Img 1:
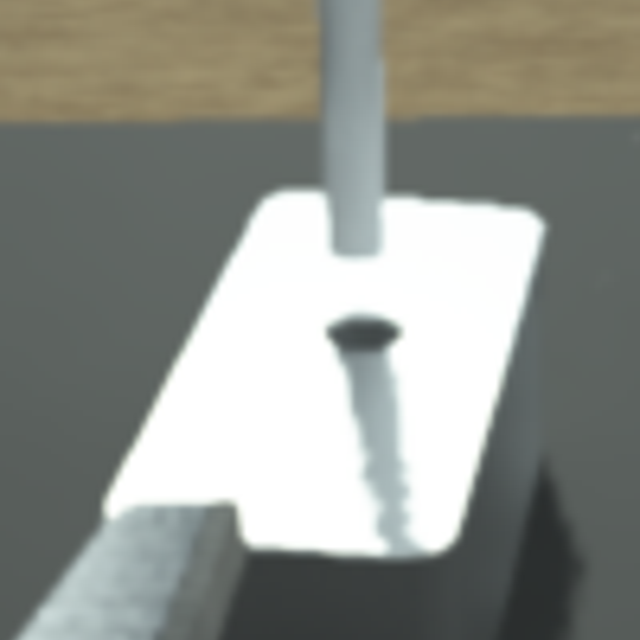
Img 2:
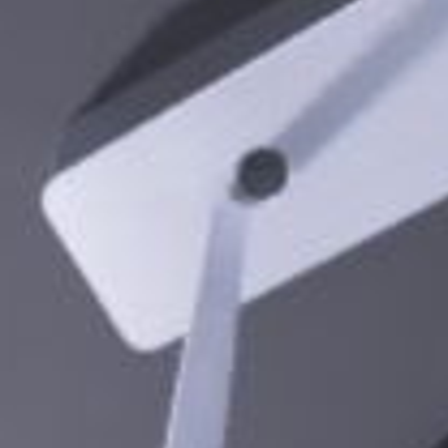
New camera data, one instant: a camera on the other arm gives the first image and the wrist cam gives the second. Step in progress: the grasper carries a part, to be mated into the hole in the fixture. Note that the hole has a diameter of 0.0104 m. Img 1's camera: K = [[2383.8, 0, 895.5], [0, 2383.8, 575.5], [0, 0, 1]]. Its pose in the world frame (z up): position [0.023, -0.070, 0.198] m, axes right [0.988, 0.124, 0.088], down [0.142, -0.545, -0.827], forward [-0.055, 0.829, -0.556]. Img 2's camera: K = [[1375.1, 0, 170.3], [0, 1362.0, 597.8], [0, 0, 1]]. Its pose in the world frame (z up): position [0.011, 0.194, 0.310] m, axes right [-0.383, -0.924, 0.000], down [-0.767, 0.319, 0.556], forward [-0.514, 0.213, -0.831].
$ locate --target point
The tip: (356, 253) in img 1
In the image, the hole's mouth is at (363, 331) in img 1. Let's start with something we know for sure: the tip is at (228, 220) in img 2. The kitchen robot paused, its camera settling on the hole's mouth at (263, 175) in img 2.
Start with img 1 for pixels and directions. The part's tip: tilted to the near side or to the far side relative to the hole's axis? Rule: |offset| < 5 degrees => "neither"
near side

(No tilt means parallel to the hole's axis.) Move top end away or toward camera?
toward

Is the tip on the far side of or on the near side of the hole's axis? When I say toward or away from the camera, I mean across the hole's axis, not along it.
far side

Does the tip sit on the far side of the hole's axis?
yes

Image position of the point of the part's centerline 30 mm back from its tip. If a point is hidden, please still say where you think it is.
(350, 37)

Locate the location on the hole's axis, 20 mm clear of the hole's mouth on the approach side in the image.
(358, 196)

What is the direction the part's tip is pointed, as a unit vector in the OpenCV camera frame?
[-0.08, 0.88, 0.46]

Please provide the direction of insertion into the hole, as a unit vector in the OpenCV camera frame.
[-0.09, 0.83, 0.56]

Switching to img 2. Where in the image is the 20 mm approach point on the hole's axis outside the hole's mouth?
(269, 207)

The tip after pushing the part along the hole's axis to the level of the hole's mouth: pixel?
(227, 209)

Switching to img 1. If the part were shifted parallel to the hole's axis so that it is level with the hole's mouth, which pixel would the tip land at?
(358, 298)

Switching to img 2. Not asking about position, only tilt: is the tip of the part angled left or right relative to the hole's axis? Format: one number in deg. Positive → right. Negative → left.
+6

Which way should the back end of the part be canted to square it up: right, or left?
It should be canted right.
